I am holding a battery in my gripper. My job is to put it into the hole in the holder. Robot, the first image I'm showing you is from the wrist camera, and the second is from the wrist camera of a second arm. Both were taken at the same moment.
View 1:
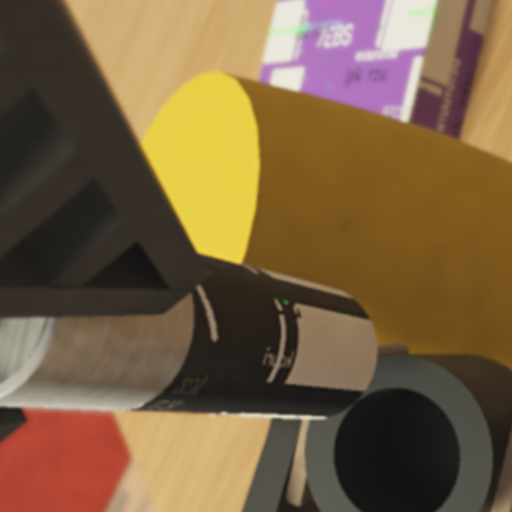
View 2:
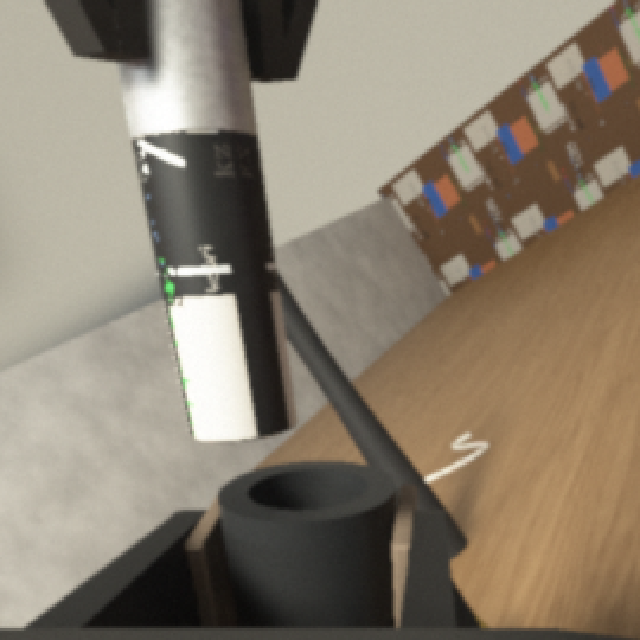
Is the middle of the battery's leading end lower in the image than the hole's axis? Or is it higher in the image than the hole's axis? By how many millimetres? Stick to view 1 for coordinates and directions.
12.1 mm higher
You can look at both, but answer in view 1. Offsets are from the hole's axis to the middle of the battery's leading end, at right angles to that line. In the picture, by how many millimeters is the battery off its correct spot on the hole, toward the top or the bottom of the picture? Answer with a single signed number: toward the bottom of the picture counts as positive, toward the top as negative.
-12.1 mm
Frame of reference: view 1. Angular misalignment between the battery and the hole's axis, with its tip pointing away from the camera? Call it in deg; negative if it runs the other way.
-1
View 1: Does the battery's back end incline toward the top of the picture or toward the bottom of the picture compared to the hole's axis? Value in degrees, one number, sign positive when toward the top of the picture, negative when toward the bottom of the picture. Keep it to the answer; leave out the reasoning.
4
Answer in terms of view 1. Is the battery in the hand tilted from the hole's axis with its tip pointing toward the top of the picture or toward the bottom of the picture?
down
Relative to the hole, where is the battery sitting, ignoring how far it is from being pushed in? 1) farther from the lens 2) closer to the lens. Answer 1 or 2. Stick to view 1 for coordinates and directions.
1
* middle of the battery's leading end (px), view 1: x=319, y=352
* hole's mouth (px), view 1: x=395, y=456
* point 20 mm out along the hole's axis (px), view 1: x=314, y=474
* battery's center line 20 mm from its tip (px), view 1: x=216, y=337
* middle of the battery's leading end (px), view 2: x=244, y=430
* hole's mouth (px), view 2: x=308, y=488
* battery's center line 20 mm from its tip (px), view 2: x=218, y=271
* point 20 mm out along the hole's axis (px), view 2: x=292, y=324
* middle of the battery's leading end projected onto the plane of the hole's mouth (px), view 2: x=249, y=465
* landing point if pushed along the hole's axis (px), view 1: x=338, y=352
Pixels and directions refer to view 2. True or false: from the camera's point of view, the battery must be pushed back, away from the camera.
False
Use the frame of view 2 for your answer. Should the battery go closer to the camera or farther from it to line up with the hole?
Closer
